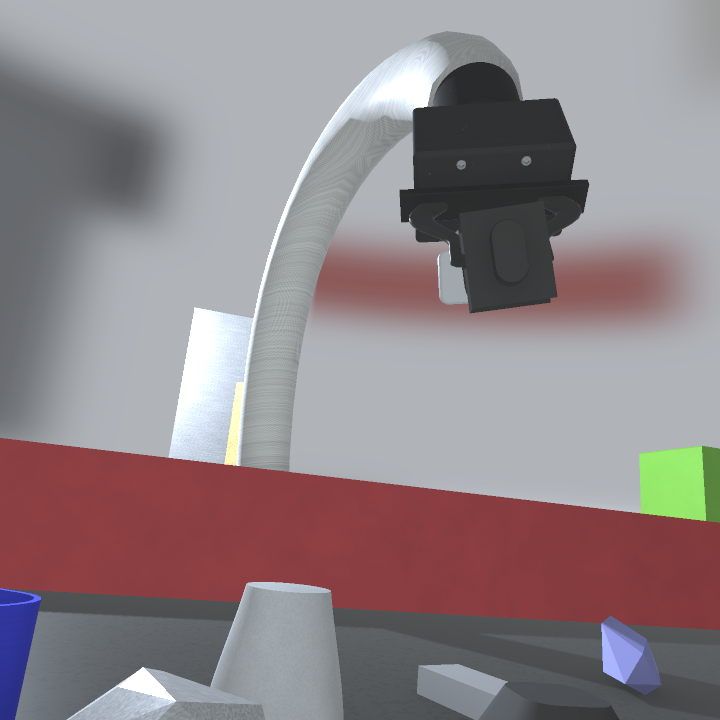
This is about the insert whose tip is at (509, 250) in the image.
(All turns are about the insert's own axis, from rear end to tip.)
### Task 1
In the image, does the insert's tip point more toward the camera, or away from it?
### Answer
Toward
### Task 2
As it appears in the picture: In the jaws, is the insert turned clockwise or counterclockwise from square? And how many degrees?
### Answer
Counterclockwise, 6°
